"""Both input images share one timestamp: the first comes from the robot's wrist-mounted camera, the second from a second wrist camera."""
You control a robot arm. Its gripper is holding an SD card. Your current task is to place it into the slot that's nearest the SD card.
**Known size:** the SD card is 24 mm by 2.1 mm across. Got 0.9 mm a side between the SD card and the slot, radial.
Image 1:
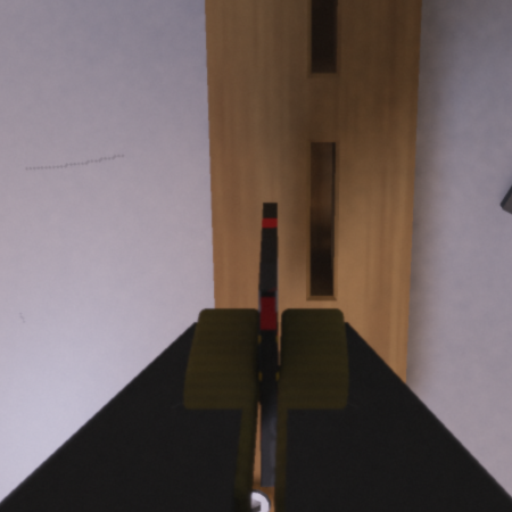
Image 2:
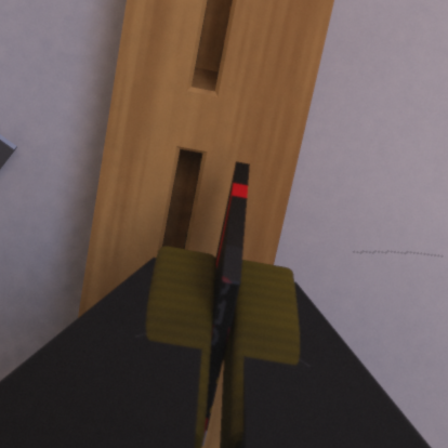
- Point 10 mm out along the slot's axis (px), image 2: [172, 251]
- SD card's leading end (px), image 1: [270, 281]
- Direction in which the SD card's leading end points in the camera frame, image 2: [0.04, -0.36, 0.93]
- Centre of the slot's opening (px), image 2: [177, 223]

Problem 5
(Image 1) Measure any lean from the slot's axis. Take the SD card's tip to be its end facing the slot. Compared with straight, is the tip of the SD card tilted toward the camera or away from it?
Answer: The tip is tilted 3.8° away from the camera.

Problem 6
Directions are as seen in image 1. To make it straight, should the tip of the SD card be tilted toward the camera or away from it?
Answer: The tip should be tilted 3.8° toward the camera.
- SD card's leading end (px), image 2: [228, 231]
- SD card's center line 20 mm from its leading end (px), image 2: [219, 307]
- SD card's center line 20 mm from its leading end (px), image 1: [269, 342]
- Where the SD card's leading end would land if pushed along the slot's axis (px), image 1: [272, 252]
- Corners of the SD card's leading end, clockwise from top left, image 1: [262, 202], [277, 202], [278, 356], [264, 356]

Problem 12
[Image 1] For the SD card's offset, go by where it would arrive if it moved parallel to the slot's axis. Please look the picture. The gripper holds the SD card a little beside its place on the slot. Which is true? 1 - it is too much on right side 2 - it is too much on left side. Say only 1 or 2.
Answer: 2

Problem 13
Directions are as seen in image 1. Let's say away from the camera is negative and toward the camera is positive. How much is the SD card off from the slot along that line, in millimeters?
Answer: -5 mm

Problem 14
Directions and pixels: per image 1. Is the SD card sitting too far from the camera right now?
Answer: Yes

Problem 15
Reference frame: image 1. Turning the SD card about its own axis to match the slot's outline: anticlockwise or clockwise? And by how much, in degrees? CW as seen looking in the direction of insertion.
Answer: 0.0°
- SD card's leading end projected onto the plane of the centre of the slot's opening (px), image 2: [229, 204]
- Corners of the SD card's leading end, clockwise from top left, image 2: [235, 160], [249, 163], [220, 298], [207, 295]
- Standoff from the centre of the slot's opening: 10 mm
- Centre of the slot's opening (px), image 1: [322, 222]

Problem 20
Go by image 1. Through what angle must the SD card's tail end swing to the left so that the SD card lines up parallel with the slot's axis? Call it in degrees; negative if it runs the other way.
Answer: 1.3
